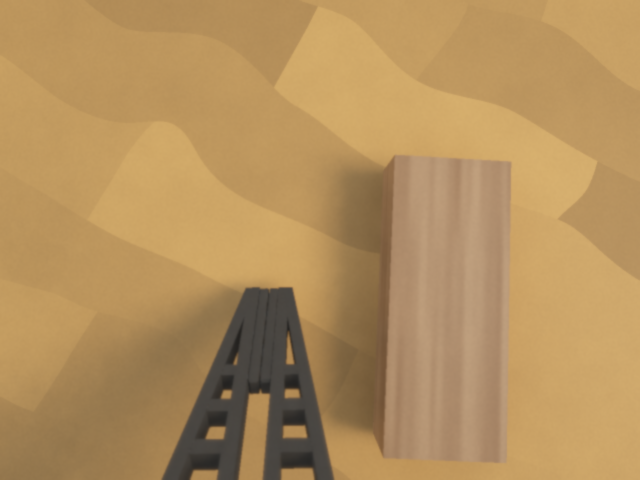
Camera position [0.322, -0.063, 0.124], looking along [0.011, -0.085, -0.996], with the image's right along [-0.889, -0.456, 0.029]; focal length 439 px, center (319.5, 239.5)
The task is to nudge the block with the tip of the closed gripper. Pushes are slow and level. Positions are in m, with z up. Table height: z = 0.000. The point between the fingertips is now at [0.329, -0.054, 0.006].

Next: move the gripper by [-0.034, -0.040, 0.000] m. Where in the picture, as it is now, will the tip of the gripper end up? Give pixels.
[446, 220]

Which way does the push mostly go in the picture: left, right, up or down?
right

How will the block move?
It slides, and turns clockwise by about 30° (seen from above).

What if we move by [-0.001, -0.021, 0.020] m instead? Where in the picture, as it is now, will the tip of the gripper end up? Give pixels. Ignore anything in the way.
[307, 216]
